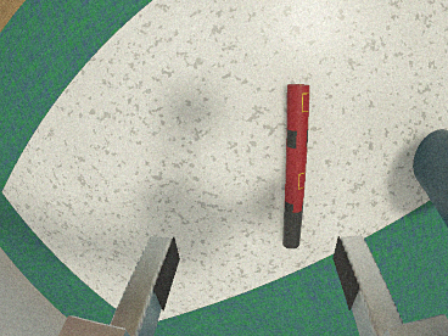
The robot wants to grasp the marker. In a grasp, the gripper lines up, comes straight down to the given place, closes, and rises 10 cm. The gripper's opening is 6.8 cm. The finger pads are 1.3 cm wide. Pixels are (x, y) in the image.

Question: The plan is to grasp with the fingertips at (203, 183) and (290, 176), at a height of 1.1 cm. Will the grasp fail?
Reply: Yes
